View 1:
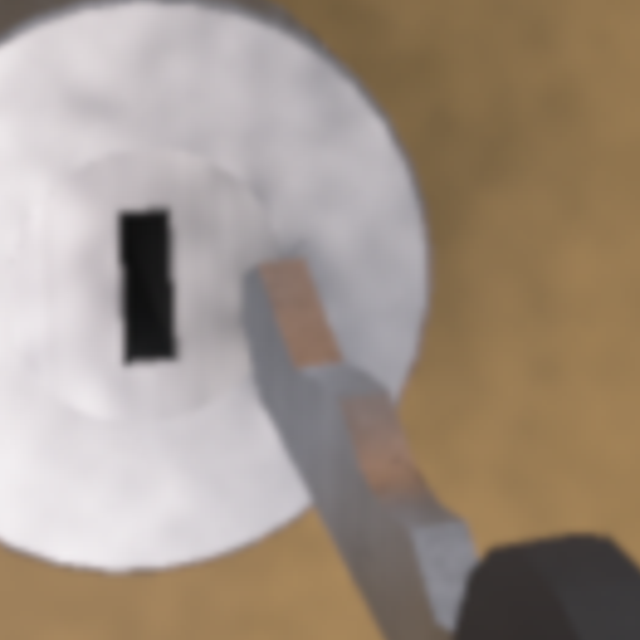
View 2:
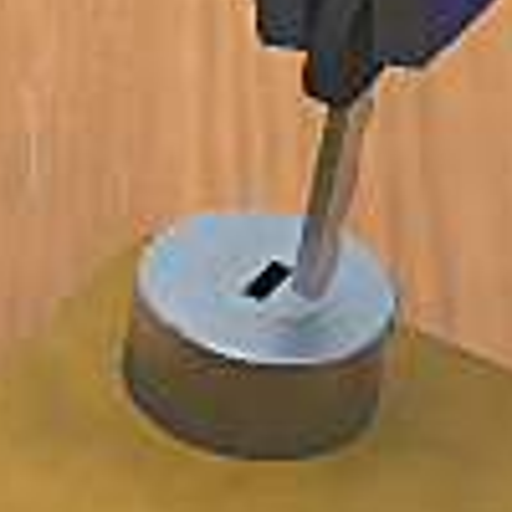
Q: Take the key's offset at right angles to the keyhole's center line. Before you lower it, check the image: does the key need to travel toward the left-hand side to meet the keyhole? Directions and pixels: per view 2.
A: Yes

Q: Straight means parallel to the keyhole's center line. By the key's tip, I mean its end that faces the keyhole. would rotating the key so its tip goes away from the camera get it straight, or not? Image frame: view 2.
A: no

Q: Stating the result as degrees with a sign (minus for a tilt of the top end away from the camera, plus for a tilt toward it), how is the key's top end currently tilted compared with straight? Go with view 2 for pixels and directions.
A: +14°

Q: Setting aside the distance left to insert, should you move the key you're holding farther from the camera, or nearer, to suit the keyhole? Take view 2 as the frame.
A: Farther

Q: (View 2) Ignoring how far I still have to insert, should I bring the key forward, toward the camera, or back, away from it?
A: I should bring it back.
